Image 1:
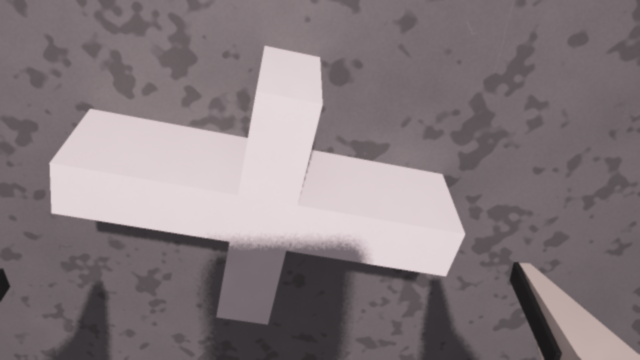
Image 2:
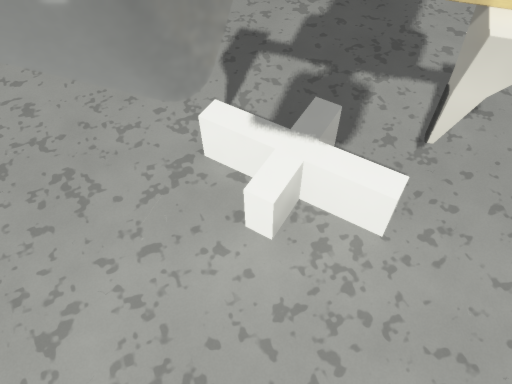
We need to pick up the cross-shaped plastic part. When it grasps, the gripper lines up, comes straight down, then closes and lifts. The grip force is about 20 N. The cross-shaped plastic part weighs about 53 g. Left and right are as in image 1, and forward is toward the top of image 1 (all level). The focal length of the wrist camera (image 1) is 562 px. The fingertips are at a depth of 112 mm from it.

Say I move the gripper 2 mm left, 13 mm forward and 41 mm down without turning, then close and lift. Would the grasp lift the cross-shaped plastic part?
Yes

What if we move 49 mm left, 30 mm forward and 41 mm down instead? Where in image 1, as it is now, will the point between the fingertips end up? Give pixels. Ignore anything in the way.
(54, 59)

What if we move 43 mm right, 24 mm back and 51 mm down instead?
(422, 215)
